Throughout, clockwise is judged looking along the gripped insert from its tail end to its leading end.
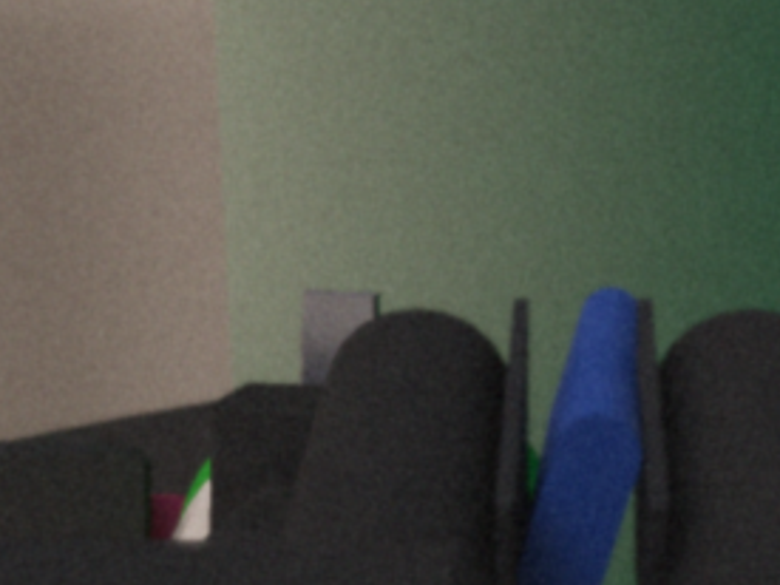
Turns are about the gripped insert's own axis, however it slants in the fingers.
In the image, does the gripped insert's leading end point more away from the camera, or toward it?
away
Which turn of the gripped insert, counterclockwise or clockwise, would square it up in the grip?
counterclockwise
